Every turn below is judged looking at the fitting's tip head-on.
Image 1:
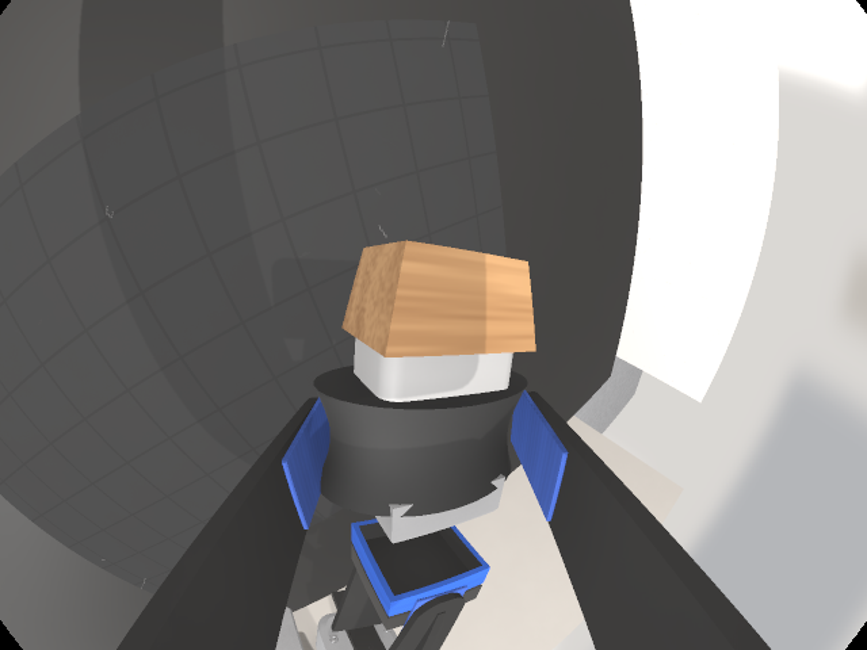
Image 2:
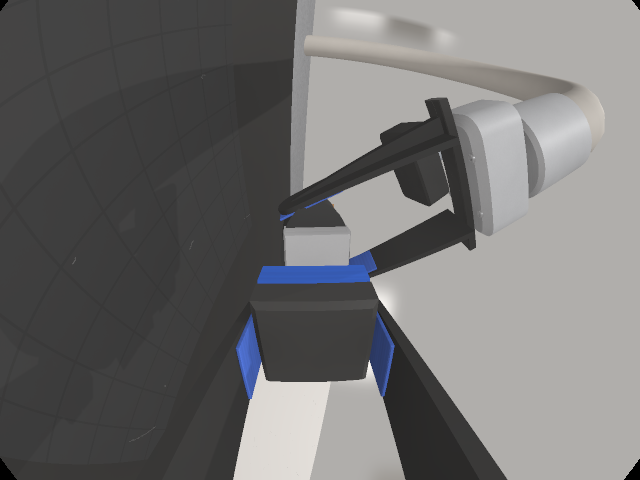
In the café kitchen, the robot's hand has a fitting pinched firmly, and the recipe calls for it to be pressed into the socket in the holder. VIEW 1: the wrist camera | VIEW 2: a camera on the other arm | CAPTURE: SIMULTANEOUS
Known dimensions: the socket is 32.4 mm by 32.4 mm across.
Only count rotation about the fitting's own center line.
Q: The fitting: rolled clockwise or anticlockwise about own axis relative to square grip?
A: clockwise

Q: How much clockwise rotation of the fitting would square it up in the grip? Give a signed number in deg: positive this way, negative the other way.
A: -27

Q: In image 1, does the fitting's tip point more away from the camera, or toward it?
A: away
